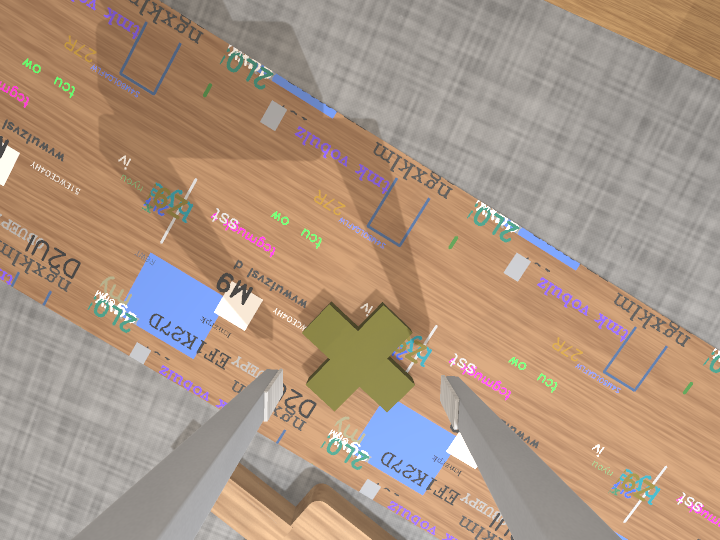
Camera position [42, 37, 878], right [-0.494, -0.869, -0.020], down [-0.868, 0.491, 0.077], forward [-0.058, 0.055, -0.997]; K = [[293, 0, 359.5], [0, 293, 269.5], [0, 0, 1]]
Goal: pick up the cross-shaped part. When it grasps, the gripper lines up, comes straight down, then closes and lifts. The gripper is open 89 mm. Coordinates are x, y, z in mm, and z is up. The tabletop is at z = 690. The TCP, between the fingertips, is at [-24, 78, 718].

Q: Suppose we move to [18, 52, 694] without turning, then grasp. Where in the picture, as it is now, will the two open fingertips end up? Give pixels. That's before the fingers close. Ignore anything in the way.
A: [293, 289] and [434, 294]

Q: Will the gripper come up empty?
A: Yes

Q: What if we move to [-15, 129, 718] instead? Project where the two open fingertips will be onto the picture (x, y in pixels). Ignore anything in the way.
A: [199, 410] and [353, 416]

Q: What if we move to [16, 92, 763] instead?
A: [172, 366] and [388, 374]
